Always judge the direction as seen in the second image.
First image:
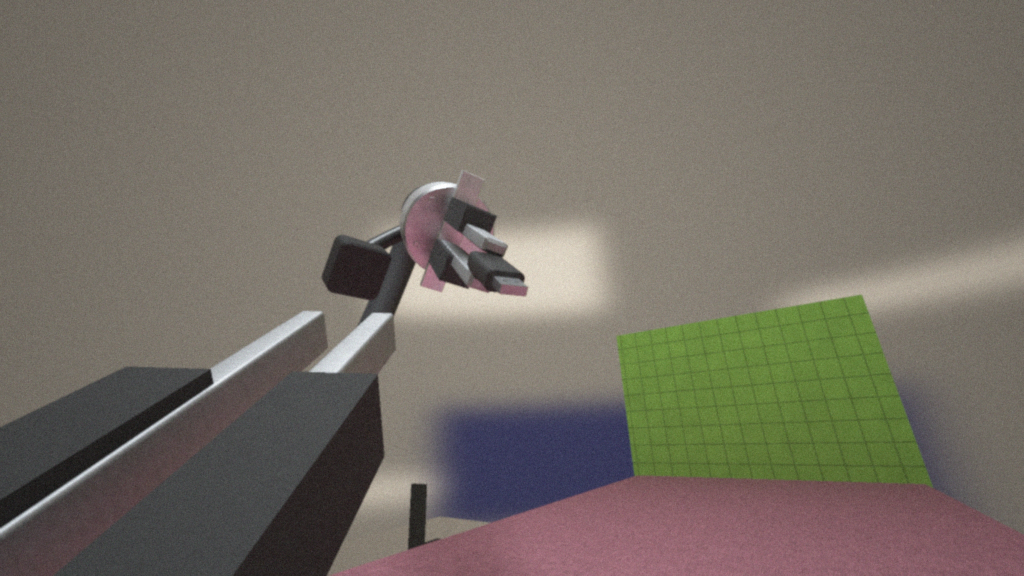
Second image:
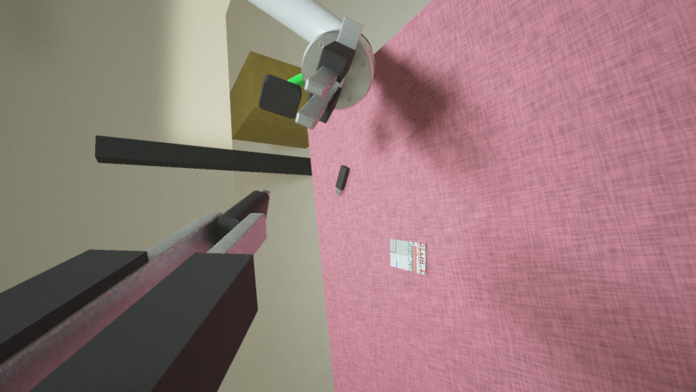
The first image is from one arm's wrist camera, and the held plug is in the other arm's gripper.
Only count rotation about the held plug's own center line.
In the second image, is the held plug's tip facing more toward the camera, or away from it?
away
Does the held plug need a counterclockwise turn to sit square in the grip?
yes
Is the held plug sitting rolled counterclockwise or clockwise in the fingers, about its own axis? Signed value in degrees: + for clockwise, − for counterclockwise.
12
